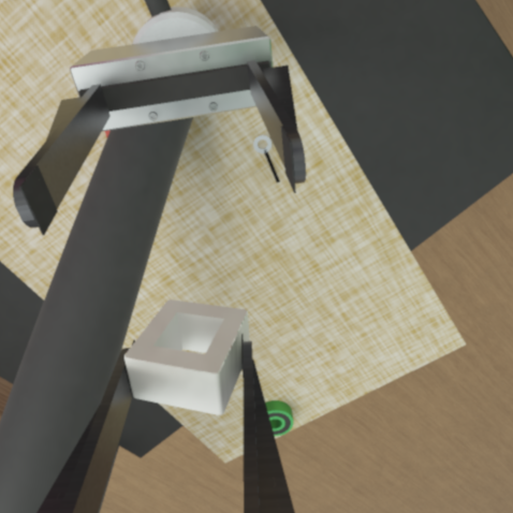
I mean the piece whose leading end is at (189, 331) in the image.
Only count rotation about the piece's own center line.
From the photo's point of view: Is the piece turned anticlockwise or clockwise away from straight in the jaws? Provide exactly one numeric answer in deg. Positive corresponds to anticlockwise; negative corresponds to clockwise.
-17
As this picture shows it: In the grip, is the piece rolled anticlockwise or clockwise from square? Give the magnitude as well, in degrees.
clockwise, 17 degrees
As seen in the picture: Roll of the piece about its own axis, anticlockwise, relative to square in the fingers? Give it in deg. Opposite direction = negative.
-17
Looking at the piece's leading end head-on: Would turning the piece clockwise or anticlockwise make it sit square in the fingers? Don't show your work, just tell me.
anticlockwise
